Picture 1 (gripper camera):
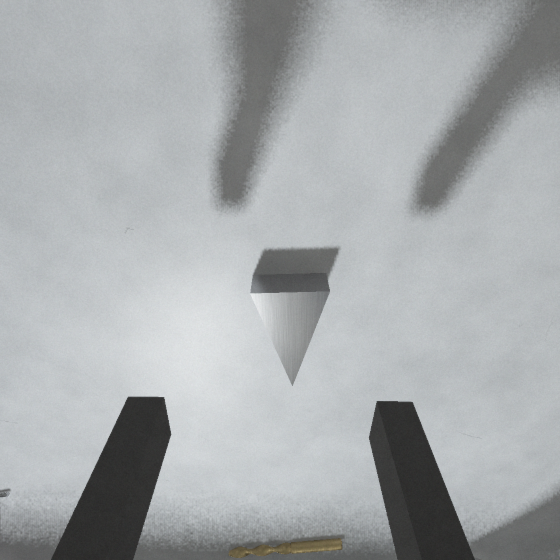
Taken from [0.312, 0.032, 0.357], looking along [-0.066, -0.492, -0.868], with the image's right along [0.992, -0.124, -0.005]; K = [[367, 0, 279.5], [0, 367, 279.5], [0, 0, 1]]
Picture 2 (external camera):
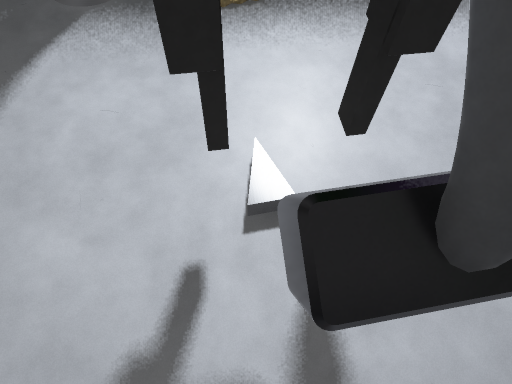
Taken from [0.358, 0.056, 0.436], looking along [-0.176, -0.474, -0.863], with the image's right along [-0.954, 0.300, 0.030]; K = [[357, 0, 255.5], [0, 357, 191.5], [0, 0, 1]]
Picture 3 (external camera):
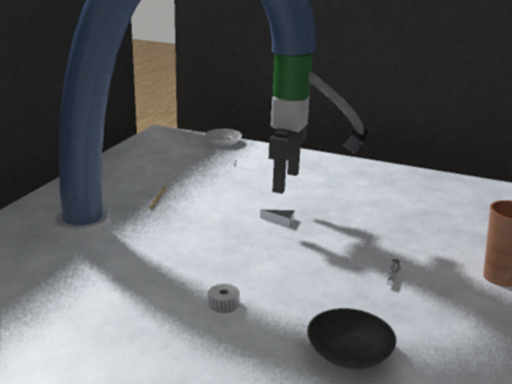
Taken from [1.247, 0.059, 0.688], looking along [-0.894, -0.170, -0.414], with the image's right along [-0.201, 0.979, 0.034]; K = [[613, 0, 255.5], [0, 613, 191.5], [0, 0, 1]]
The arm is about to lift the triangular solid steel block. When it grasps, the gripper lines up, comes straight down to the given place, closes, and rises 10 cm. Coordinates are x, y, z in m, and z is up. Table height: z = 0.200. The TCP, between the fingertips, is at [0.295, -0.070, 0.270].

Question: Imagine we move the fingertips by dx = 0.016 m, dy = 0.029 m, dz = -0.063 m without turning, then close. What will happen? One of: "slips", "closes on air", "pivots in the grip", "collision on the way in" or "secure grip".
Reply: closes on air

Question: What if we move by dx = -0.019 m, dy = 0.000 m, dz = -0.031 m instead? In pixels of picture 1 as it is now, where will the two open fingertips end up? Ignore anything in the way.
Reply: [144, 357] and [310, 361]

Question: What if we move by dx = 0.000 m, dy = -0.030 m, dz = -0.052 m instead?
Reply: [213, 371] and [351, 374]

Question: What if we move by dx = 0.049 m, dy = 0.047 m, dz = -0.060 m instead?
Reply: [292, 208] and [460, 212]

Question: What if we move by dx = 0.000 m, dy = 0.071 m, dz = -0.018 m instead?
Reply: [119, 196] and [358, 202]

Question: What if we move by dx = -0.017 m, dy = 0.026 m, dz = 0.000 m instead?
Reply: [94, 360] and [317, 364]

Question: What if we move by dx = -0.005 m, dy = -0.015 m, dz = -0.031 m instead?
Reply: [185, 380] and [345, 383]

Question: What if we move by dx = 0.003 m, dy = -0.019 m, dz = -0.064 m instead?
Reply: [217, 337] and [351, 340]
